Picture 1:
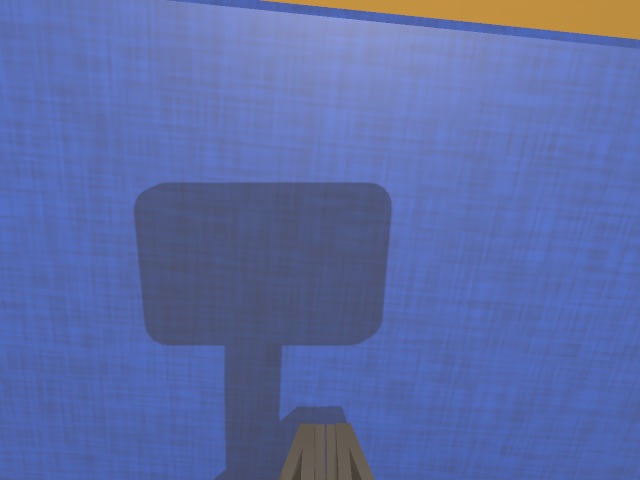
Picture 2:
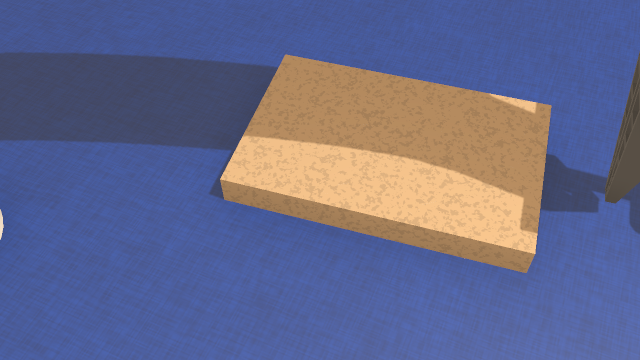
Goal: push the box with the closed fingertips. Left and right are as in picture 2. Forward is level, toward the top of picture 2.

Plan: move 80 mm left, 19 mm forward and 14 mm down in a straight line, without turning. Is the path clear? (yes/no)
no
